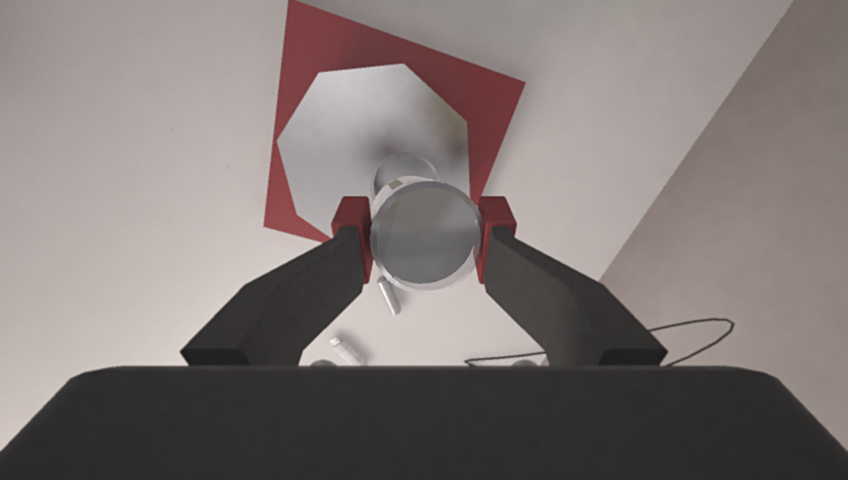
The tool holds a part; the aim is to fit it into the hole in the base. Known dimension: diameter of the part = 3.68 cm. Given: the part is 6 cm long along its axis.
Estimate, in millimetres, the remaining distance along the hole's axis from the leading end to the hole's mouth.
46.7 mm
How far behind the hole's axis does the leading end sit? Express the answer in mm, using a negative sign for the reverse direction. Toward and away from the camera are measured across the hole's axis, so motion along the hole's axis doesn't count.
-0.9
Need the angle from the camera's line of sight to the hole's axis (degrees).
16 degrees
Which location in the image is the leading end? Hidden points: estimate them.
[410, 213]
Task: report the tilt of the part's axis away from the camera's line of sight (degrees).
10 degrees
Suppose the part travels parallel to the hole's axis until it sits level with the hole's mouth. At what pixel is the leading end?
[413, 188]
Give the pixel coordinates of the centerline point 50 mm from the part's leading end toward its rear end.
[425, 234]
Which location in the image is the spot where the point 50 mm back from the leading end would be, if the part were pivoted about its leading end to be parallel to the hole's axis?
[404, 263]
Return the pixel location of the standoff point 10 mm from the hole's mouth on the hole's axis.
[404, 192]
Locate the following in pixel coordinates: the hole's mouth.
[405, 188]
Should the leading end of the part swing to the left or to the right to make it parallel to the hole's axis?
Right
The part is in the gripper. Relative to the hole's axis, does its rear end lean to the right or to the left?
Right
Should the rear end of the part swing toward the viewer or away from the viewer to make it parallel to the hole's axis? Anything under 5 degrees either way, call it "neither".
Away
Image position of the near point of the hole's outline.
[410, 156]
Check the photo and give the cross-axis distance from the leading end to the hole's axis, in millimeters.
4.7 mm
